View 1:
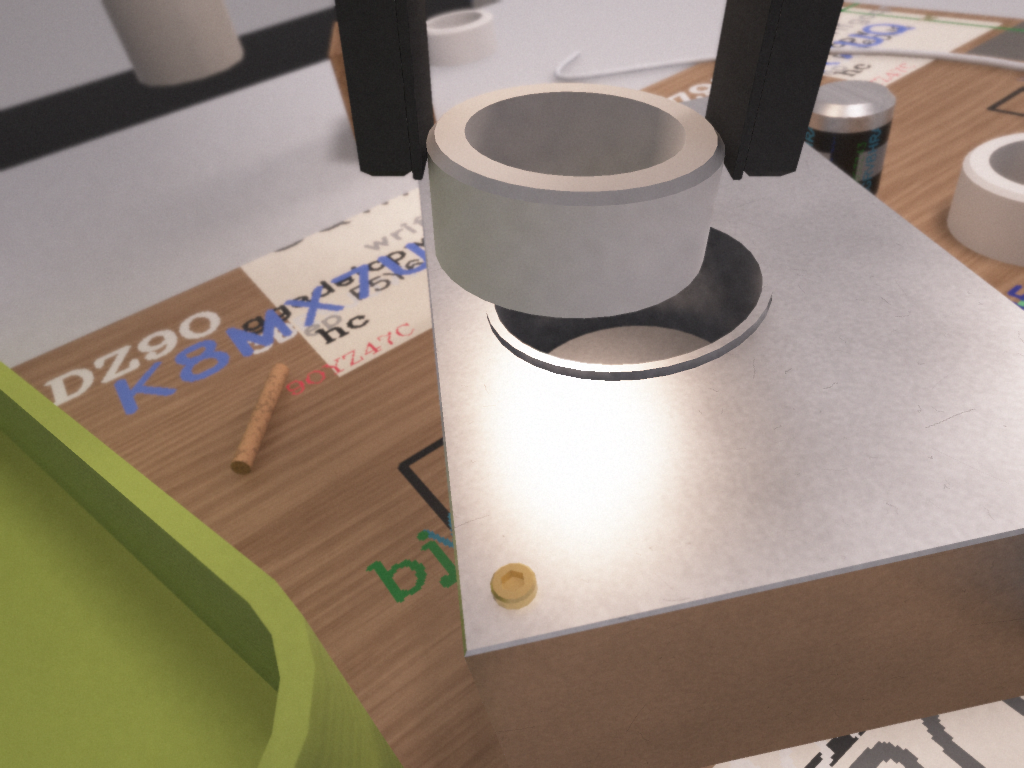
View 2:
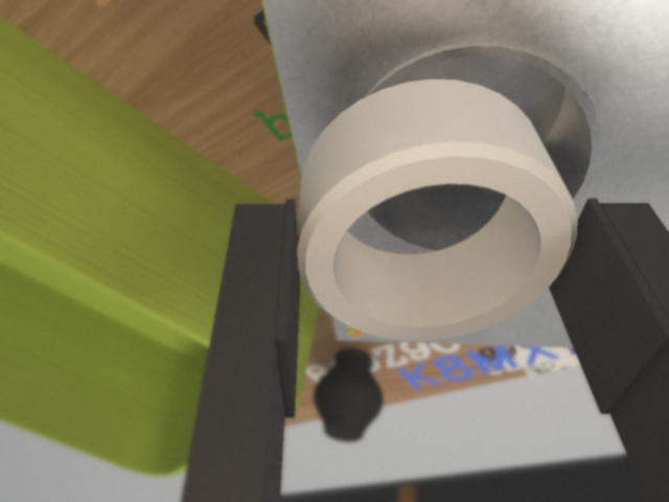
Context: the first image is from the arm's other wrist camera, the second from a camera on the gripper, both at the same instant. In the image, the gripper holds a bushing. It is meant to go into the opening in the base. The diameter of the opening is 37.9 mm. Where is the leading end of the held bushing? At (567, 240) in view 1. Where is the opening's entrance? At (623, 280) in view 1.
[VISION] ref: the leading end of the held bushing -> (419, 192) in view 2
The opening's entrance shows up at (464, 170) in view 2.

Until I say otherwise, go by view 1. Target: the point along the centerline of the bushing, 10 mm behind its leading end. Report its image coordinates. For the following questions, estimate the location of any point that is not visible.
(572, 171)
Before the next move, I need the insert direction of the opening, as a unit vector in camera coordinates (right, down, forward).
[0.16, 0.75, 0.65]
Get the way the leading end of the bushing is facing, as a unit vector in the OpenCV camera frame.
[0.00, 0.75, 0.66]
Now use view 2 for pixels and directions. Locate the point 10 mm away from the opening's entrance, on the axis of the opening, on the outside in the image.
(467, 209)
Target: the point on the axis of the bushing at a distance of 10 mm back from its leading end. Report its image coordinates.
(429, 237)
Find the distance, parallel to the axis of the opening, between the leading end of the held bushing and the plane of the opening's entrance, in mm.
7.5 mm
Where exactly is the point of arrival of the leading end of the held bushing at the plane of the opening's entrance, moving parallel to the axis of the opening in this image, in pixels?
(420, 164)
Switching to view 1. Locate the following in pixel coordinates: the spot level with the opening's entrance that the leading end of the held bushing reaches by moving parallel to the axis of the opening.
(573, 286)
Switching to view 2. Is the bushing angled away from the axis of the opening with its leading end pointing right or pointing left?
left
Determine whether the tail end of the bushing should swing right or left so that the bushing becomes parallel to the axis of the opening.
left
